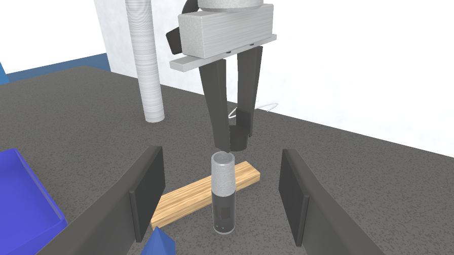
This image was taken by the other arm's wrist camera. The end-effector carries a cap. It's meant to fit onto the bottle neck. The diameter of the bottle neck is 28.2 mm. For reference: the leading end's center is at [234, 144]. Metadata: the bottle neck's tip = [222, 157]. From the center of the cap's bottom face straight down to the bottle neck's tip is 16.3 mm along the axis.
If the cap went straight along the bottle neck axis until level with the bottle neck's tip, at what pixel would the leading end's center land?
[234, 155]
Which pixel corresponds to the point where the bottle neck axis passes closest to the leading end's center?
[222, 146]
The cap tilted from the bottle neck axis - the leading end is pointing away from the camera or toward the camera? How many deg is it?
toward, 3°
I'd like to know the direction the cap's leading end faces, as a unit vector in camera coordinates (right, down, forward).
[-0.06, 0.89, 0.45]
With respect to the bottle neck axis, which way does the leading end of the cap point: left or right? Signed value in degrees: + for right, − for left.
-4
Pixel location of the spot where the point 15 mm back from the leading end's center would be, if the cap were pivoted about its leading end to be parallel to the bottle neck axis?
[234, 133]
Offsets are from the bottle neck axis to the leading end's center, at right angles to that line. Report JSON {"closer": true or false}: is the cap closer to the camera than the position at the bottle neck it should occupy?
{"closer": false}
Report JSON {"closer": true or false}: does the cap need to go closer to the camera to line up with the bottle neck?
{"closer": true}
